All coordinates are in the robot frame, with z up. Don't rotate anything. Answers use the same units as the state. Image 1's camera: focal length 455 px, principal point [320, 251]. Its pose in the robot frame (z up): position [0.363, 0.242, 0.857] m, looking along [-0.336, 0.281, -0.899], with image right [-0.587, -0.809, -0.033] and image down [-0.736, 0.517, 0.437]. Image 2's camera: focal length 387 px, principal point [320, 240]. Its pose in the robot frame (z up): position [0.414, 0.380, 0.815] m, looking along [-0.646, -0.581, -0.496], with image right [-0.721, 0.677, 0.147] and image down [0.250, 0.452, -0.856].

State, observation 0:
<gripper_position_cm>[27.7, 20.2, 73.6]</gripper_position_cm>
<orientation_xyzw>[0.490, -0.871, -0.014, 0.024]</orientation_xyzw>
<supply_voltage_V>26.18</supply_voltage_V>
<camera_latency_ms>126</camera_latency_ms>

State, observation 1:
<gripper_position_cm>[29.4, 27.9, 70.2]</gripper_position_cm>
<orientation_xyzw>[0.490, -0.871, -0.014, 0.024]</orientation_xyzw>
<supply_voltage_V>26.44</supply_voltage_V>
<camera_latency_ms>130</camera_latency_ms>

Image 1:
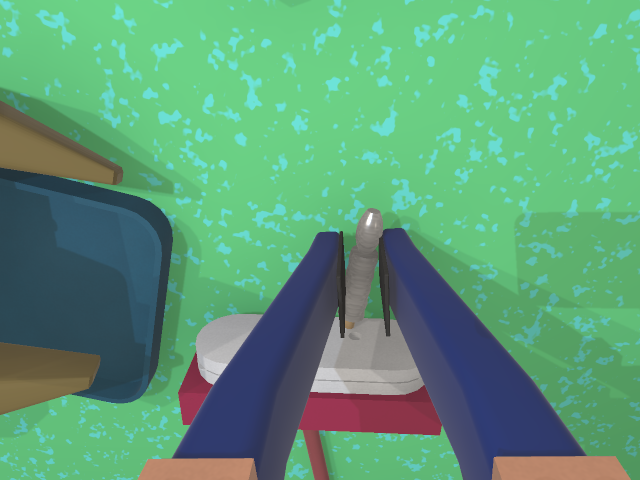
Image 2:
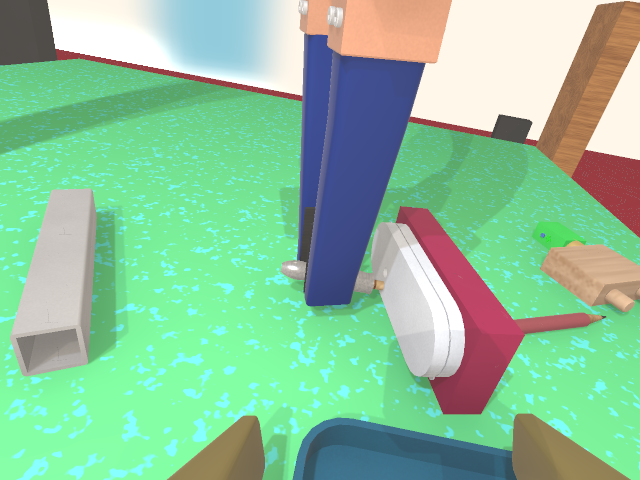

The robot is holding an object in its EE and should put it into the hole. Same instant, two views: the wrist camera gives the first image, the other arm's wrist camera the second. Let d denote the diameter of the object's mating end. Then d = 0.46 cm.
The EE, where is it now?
[29.4, 27.9, 70.2]
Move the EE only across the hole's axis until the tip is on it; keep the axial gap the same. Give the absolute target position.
[29.2, 27.7, 70.8]
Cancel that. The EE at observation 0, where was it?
[27.7, 20.2, 73.6]
